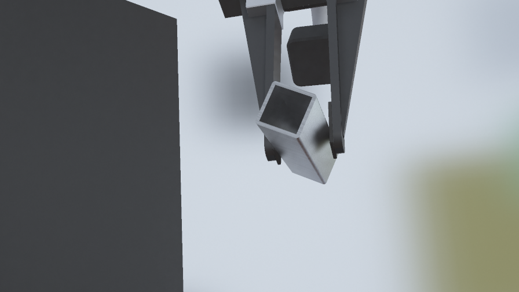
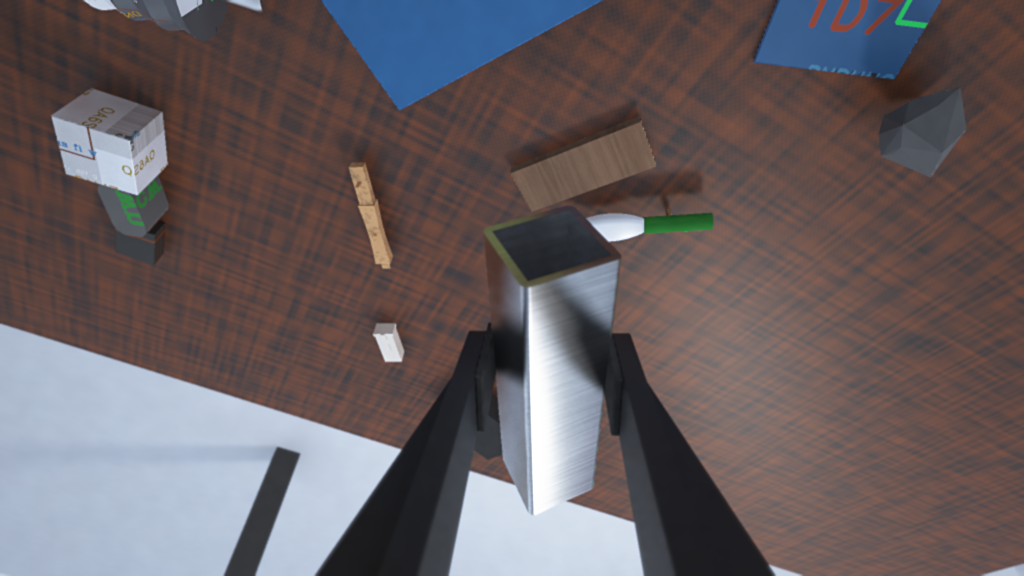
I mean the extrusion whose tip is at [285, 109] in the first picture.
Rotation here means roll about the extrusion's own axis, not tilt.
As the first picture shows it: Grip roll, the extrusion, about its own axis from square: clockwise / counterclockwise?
clockwise

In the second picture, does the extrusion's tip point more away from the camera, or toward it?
away

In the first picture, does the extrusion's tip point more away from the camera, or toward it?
toward

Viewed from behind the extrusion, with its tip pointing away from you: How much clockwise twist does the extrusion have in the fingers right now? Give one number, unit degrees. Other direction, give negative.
-27
